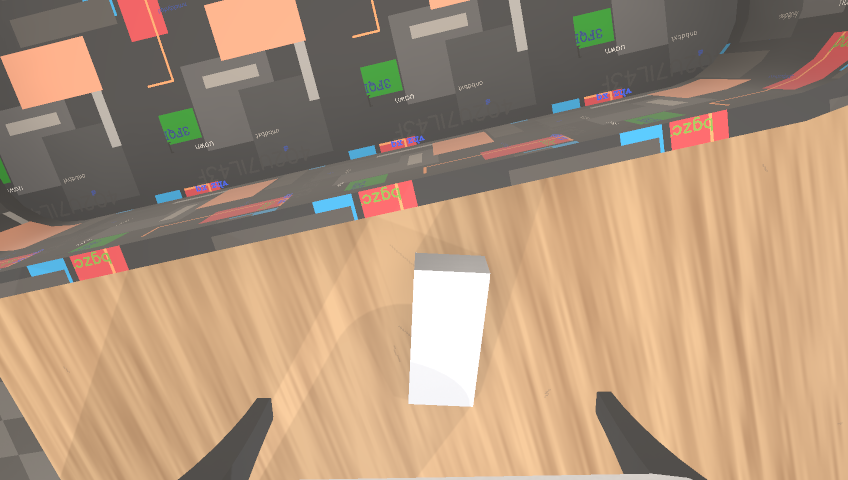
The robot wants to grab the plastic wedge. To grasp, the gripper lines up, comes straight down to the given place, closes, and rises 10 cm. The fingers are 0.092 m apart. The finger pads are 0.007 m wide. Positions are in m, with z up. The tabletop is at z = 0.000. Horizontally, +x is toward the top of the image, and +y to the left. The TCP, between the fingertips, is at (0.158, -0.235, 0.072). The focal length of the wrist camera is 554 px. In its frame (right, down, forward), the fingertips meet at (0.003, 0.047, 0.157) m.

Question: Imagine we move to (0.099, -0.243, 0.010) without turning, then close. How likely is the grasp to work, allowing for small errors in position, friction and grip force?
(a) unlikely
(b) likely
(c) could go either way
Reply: a

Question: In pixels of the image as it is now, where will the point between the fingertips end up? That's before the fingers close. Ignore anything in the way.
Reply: (450, 442)

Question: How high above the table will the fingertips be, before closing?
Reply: 0.010 m
